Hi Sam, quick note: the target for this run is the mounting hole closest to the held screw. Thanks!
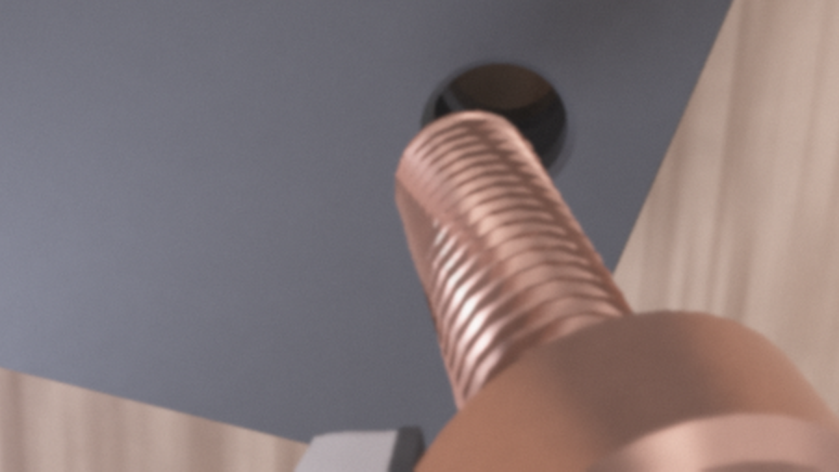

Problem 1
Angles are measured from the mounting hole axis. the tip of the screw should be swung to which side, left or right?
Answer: right

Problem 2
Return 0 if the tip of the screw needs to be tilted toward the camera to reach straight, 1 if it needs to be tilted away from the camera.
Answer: 0

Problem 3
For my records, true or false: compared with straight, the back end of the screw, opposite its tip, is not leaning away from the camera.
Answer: True

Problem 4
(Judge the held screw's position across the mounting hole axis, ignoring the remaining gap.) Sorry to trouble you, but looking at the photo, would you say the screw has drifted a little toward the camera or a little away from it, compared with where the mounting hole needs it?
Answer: toward

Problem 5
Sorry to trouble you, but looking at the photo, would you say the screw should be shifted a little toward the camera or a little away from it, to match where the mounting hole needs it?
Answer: away

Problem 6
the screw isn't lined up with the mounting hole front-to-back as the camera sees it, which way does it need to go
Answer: back, away from the camera

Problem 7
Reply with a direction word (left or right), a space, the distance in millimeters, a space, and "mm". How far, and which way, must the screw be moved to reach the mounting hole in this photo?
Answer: right 2.6 mm

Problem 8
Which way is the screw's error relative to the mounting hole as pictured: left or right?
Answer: Left

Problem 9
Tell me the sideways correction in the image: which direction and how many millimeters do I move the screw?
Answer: Right, 2.6 mm
